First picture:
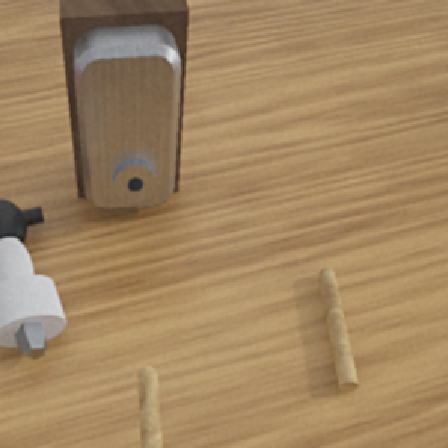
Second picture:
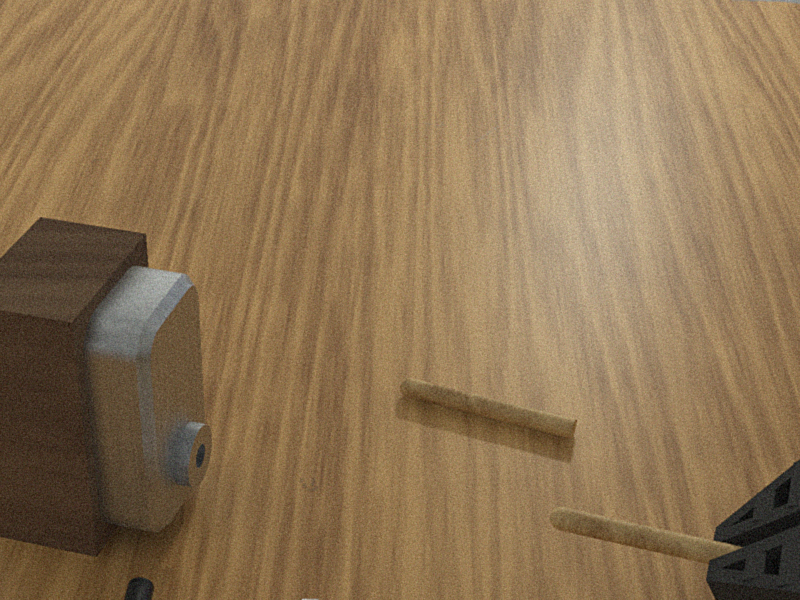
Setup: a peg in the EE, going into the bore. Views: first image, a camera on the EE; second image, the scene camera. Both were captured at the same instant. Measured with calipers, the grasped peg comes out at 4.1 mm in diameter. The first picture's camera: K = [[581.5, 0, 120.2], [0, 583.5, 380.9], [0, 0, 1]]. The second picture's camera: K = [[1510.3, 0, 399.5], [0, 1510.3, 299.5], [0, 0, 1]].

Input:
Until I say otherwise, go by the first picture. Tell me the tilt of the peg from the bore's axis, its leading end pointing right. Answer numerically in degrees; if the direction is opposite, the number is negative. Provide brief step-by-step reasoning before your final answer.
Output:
Leading end at x=147, y=368
10 mm back along its center line: x=149, y=408
If it were straight, that would be at x=151, y=408
The difference has a component of 1.8 px left
At about 5.06 px/mm, that's 1.8 / 5.06 = 0.4 mm
Its rear end leans asin(0.4 / 10) = 2° that way, so its leading end points right
Final answer: 2
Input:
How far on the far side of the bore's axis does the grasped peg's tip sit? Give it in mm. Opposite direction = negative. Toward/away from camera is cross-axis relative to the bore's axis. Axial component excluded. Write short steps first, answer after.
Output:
The first picture: leading end at x=147, y=368, bore at x=135, y=184
The second picture: leading end at x=550, y=516, bore at x=200, y=455
Let g be the gap along the axis, d the offset away from the first picture's camera, and s the offset to the right in the first picture
s ≈ -2.2 mm
In the first picture it looks 36.1 mm out along the axis: 0.58 g + 0.81 d + 0.01 s = 36.1
In the second picture it looks 62.2 mm out along the axis: 0.95 g + 0.22 d + 0.22 s = 62.2
Solving: g = 66.7 mm, d = -3.2 mm
Final answer: -3.2
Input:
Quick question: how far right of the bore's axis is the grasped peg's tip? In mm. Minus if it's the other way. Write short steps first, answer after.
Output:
Leading end at x=147, y=368, bore at x=135, y=184
Gap along the axis ≈ 66.8 mm
Pushed straight in, it lands at x=126, y=174
Its miss has a component of 8.0 px left
Scale that way ≈ 3.61 px/mm
Offset = 8.0 / 3.61 = 2.2 mm
Final answer: -2.2
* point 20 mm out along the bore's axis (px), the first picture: x=141, y=231
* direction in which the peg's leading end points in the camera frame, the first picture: [-0.03, -0.82, 0.57]
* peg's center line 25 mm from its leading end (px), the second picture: x=692, y=548
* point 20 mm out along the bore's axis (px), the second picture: x=301, y=475
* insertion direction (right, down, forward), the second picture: [-0.97, -0.16, 0.21]
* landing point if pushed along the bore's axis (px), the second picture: x=194, y=449
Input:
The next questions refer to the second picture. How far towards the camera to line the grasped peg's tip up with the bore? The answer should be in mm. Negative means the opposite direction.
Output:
-4.1
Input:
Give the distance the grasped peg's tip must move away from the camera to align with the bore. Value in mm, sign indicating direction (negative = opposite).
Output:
4.1
